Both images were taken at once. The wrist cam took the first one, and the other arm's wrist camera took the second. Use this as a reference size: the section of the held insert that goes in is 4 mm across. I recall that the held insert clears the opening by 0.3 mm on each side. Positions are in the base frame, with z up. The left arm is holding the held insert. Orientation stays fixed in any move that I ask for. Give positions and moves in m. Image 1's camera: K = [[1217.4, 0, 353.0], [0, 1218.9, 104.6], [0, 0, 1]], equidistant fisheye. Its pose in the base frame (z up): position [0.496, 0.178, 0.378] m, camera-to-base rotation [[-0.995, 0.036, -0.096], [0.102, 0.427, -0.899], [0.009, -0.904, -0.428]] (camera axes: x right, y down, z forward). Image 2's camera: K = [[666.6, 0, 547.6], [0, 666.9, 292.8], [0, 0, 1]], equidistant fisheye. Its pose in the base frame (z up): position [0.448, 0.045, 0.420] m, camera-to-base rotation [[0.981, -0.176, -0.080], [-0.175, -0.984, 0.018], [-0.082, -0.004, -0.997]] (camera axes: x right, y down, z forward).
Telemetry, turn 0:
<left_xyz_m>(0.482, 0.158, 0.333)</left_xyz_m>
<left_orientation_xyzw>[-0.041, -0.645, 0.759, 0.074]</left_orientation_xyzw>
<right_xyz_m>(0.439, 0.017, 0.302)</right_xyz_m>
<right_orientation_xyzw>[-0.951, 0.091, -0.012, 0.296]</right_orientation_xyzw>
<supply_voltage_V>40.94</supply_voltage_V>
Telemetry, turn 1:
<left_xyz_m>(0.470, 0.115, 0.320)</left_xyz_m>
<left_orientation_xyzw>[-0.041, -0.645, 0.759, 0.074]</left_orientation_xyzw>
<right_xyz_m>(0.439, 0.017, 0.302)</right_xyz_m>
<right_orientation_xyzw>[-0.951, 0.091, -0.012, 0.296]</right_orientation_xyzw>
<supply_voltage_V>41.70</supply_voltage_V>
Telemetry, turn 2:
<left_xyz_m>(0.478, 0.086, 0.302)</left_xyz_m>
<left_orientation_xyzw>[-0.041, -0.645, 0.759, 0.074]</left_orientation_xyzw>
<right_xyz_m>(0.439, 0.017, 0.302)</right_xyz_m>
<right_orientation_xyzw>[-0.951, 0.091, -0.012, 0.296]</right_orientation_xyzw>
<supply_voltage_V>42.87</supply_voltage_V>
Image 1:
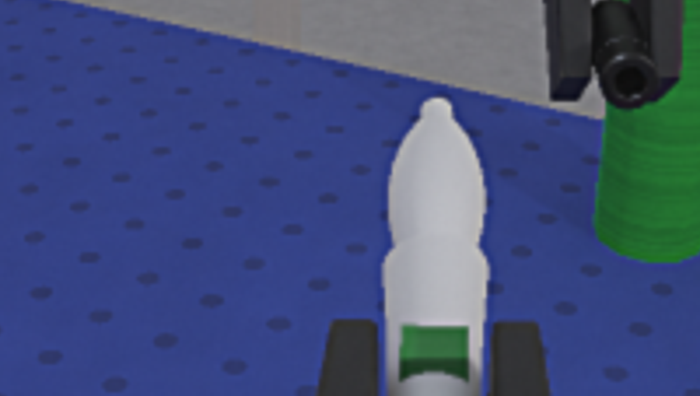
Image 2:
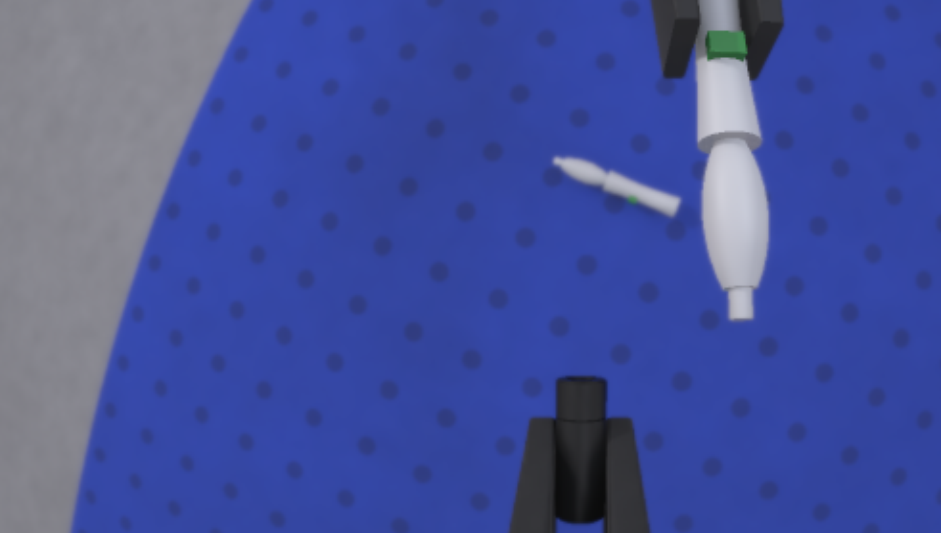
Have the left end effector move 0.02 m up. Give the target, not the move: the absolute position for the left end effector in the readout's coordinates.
(0.478, 0.086, 0.322)
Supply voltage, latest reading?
42.87 V
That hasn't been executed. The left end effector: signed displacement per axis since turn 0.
(-0.004, -0.072, -0.031)
